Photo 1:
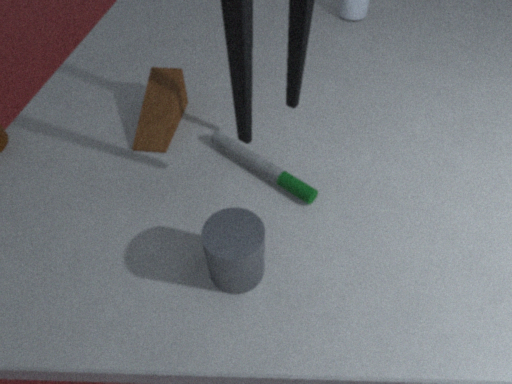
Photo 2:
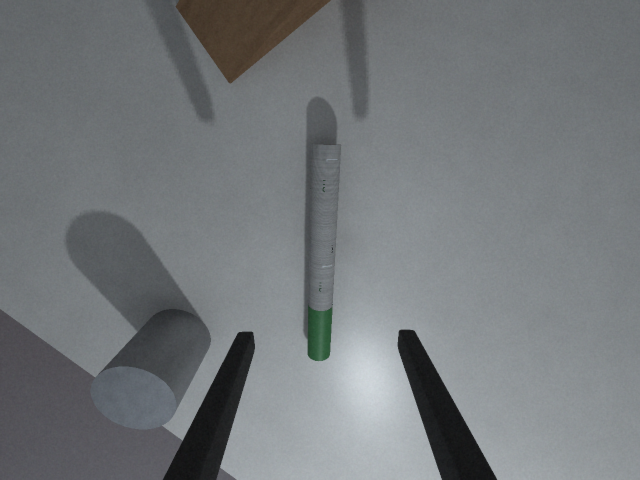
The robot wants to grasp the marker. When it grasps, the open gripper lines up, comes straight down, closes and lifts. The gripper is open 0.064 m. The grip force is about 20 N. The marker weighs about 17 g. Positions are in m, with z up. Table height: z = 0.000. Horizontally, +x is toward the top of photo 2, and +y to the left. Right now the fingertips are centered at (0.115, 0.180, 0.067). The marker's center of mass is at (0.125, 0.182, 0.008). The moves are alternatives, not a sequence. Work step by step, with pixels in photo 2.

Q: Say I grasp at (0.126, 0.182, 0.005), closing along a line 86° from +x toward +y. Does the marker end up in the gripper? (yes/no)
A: Open fingertips: (271, 257) and (372, 264)
Their height above the table: 0.005 m
Way in: clear.
The fingers overlap it by 0.011 m from their tips.
Width at the pads: 0.015 m
Once gripped, the pads press on it head-on.
Weight: about 17 g
Center of mass: (322, 263), 0.000 m horizontally from the middle of where it's gripped
The pads can hold that.
Answer: yes

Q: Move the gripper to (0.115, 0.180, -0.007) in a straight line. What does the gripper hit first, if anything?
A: Path of the gripper's tip: (325, 339) to (324, 267)
Height above the table: 0.067 m to -0.007 m
After 0.068 m, a finger hits the table at (373, 265).
Answer: The table

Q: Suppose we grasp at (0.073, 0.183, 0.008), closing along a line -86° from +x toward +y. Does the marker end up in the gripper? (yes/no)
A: Open fingertips: (274, 334) and (367, 330)
Their height above the table: 0.008 m
Way in: clear.
The fingers overlap it by 0.008 m from their tips.
Width at the pads: 0.016 m
Once gripped, the pads press on it about 5° from head-on.
Weight: about 17 g
Center of mass: (322, 263), 0.052 m horizontally from the middle of where it's gripped
The pads can hold that.
Answer: yes
